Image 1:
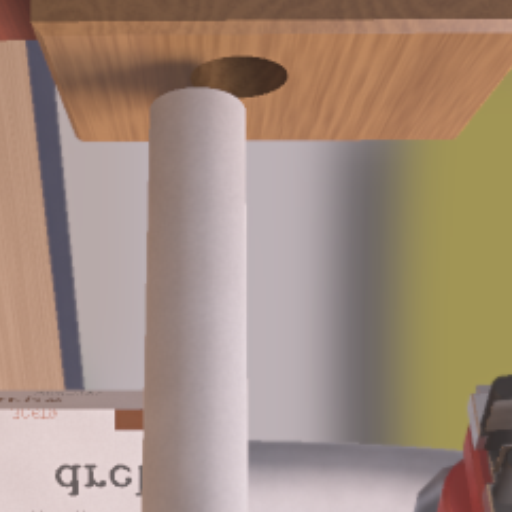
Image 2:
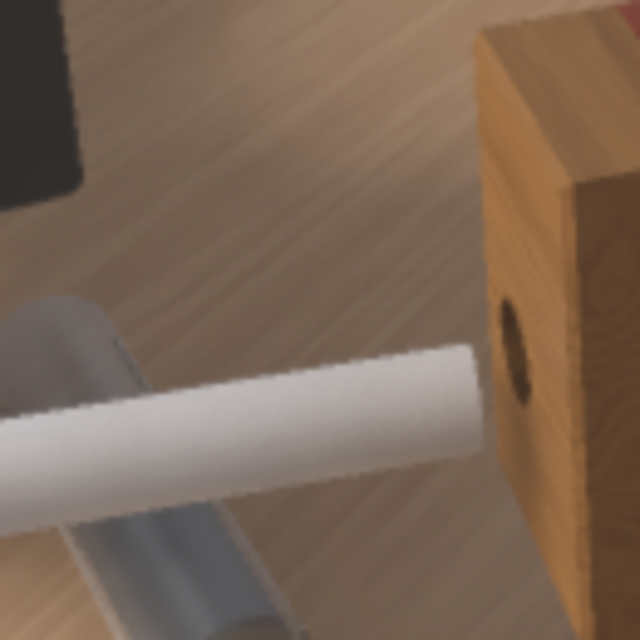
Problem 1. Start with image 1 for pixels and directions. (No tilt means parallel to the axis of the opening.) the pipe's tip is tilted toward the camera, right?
no
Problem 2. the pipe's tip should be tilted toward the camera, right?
yes
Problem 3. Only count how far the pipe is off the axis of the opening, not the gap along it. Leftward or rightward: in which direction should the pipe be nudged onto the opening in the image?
Rightward
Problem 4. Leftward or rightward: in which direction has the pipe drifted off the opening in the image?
Leftward
